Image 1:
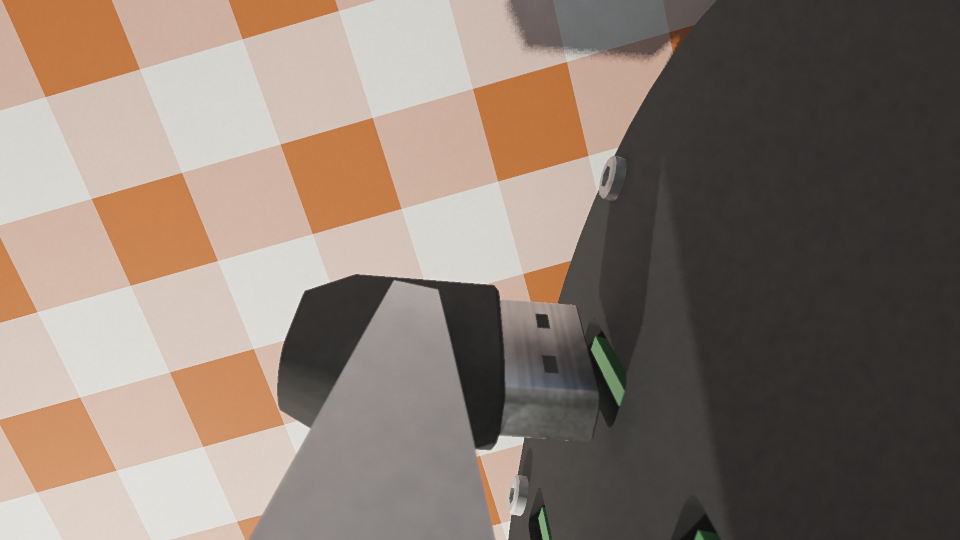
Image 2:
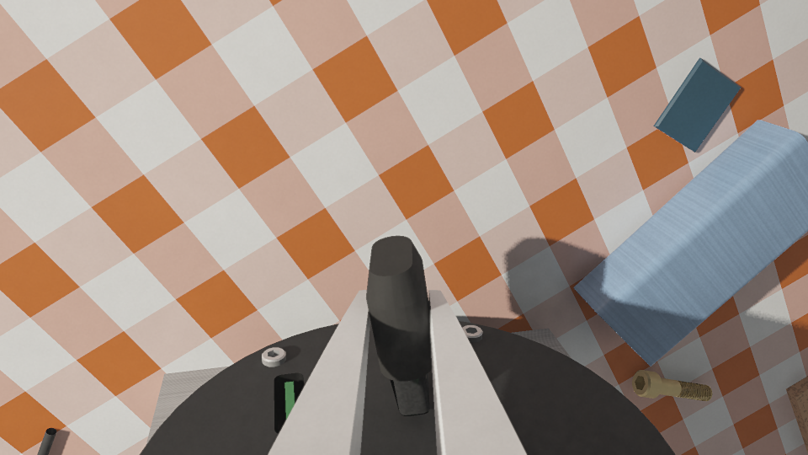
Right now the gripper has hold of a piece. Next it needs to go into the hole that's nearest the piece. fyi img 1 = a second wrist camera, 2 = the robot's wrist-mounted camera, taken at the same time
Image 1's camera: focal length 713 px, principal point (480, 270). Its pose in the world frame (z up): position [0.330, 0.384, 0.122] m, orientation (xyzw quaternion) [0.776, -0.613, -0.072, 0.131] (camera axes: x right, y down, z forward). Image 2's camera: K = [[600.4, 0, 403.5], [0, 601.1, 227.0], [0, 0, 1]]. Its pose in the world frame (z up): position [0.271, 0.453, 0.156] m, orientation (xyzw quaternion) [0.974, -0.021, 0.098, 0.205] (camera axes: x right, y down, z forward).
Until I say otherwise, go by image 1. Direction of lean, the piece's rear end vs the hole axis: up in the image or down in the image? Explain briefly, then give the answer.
Tip at (583, 367)
30 mm back along its center line: (345, 350)
If it were straight, that would be at (349, 319)
The difference has a component of 32.1 px down in the image
At about 8.17 px/mm, that's 32.1 / 8.17 = 3.9 mm
Its rear end leans asin(3.9 / 30) = 7° that way, so its tip points up in the image
Answer: Down
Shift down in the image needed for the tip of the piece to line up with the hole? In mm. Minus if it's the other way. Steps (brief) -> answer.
Tip at (583, 367), hole at (600, 367)
Gap along the axis ≈ 3.5 mm
Pushed straight in, it lands at (608, 373)
Its miss has a component of 4.4 px down in the image
Scale that way ≈ 7.7 px/mm
Offset = 4.4 / 7.7 = 0.6 mm
Answer: -0.6
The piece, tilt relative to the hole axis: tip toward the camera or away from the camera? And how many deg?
Toward, 4 degrees
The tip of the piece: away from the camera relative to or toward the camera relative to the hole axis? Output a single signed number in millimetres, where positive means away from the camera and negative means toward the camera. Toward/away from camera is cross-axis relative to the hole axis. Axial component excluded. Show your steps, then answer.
Image 1: tip at (583, 367), hole at (600, 367)
Image 2: tip at (413, 384), hole at (406, 385)
Let g be the gap along the axis, d the offset away from image 1's camera, and s the offset downward in image 1
s ≈ 0.6 mm
In image 1 it looks 2.1 mm out along the axis: 0.95 g + 0.3 d = 2.1
In image 2 it looks 1.7 mm across the axis (right is positive): -0.55 d - 0.83 s = 1.7
Solving: g = 3.5 mm, d = -4.0 mm
Answer: -4.0
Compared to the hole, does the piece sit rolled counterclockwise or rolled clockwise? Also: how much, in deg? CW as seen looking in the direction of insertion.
Clockwise, 12 degrees
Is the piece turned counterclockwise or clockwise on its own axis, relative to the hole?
Clockwise
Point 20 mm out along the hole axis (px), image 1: (454, 336)
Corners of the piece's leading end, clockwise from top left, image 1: (576, 300), (602, 399), (591, 448), (567, 343)
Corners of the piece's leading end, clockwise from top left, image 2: (399, 358), (426, 355), (430, 413), (399, 416)
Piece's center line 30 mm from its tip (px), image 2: (395, 278)
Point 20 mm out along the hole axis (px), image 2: (407, 318)
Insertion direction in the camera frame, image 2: [0.00, 0.92, 0.40]
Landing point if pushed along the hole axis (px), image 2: (413, 395)
